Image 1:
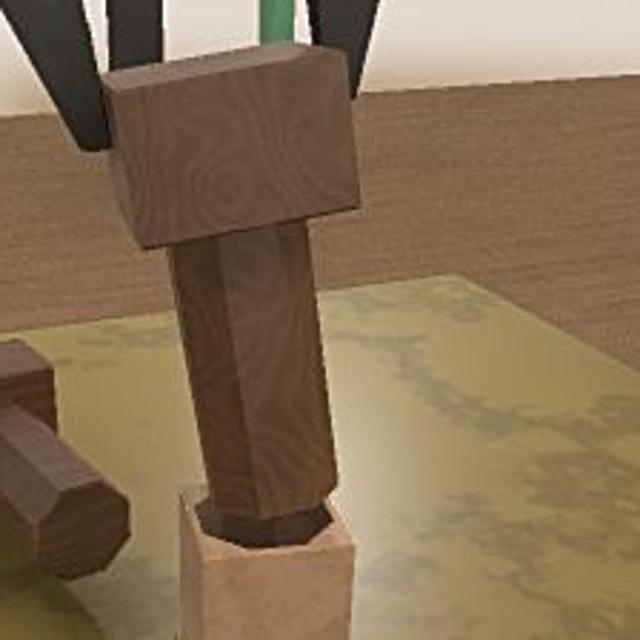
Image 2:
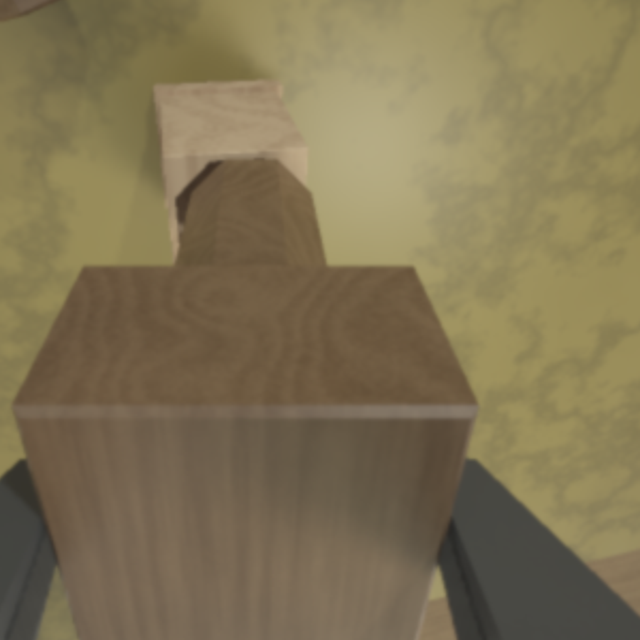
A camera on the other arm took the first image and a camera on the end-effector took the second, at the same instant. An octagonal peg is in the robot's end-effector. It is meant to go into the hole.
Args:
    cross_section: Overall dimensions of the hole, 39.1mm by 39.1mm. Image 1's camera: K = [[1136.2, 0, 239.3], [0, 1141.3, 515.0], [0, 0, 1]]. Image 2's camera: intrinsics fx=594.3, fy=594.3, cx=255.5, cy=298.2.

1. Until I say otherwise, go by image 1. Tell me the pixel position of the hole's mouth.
(263, 513)
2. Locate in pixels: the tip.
(273, 492)
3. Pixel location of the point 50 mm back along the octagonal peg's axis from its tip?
(249, 330)
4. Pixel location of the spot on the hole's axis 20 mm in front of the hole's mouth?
(264, 452)
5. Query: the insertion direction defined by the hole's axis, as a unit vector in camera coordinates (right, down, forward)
[-0.01, 0.87, 0.49]
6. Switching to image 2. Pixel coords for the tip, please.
(251, 214)
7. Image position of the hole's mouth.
(237, 216)
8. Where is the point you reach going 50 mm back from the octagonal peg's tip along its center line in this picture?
(250, 299)
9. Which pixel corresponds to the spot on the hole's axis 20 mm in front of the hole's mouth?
(246, 249)
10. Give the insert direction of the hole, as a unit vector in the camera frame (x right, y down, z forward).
[-0.14, -0.59, 0.80]
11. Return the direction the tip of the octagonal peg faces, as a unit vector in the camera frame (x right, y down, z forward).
[0.00, -0.53, 0.85]
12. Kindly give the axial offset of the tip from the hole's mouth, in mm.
5.0 mm
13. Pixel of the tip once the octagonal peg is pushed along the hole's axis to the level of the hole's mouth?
(249, 207)
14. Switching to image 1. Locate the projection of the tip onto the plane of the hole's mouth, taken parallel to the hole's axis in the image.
(273, 507)
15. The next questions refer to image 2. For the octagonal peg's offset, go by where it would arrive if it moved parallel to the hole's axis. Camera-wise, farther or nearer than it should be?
Nearer
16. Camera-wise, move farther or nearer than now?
Farther
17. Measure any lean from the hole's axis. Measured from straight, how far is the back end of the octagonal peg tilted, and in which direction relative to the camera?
6°, toward the camera
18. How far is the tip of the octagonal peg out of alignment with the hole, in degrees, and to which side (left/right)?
7 degrees, right
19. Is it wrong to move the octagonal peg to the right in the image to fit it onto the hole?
Yes
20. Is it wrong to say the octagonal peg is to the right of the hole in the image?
No
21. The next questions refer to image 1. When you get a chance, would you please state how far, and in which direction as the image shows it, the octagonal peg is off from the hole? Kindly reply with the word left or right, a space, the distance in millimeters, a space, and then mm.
right 3.0 mm
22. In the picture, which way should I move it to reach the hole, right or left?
left
